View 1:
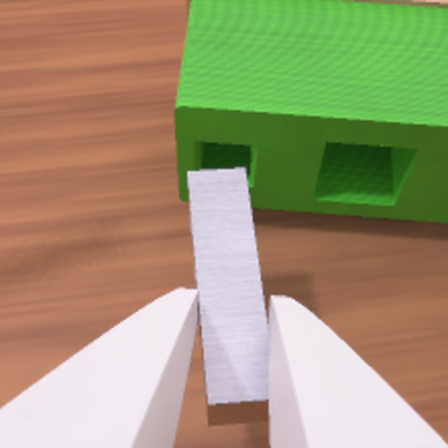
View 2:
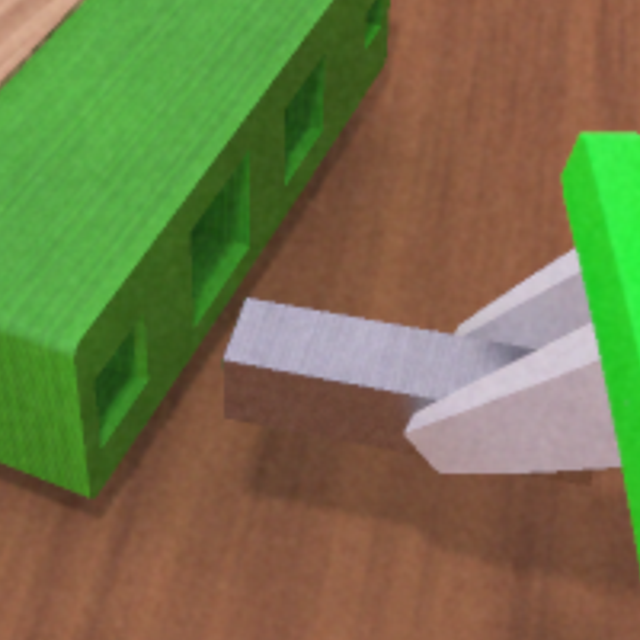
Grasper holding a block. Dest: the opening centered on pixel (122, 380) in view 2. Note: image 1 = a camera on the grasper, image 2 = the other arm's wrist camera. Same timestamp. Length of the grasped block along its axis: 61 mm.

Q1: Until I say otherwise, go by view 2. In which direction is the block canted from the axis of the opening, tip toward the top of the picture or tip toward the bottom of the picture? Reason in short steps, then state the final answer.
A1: Tip at (235, 358)
30 mm back along its center line: (415, 391)
If it were straight, that would be at (406, 415)
The difference has a component of 25.9 px toward the top of the picture
At about 6.26 px/mm, that's 25.9 / 6.26 = 4.1 mm
Its tail end leans asin(4.1 / 30) = 8° that way, so its tip points toward the bottom of the picture
So: Down
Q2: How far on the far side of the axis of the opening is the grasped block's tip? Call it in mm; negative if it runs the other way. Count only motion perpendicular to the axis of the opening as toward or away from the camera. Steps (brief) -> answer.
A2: View 2: tip at (235, 358), opening at (122, 380)
View 1: tip at (215, 188), opening at (225, 165)
Let g be the gap along the axis, d the offset away from view 2's camera, and s the offset downward in view 2
s ≈ -10.0 mm
In view 2 it looks 16.1 mm out along the axis: 0.94 g + 0.35 d + 0.01 s = 16.1
In view 1 it looks -1.8 mm across the axis (right is positive): 0.66 d - 0.76 s = -1.8
Solving: g = 22.5 mm, d = -14.2 mm
So: -14.2
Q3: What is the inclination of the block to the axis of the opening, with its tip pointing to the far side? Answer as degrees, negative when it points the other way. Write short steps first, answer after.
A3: If it were straight, the block would be seen about 73° from end-on
It's seen about 79° from end-on
Its tail end leans 79 - 73 = 6° to the far side, so its tip points to the near side
So: -6
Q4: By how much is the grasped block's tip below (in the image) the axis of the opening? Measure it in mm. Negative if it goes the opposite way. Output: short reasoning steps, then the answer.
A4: Tip at (235, 358), opening at (122, 380)
Gap along the axis ≈ 22.7 mm
Pushed straight in, it lands at (113, 316)
Its miss has a component of 57.8 px toward the top of the picture
Scale that way ≈ 5.77 px/mm
Offset = 57.8 / 5.77 = 10.0 mm
So: -10.0
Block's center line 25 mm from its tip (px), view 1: (225, 271)
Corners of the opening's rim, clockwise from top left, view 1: (199, 145), (252, 149), (249, 183), (200, 179)
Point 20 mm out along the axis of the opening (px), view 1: (219, 220)
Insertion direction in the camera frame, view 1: [0.08, -0.89, 0.45]
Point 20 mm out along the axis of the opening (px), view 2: (224, 417)
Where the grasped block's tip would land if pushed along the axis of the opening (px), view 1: (222, 121)
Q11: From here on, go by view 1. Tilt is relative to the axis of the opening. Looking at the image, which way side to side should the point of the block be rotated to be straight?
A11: Right
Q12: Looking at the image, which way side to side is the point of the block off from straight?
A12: Left
